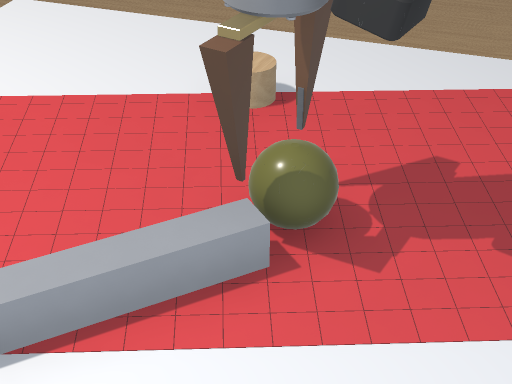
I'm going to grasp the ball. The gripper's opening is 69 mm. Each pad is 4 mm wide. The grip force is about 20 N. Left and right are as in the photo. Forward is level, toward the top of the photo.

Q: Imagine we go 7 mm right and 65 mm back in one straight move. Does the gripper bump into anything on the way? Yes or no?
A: Yes
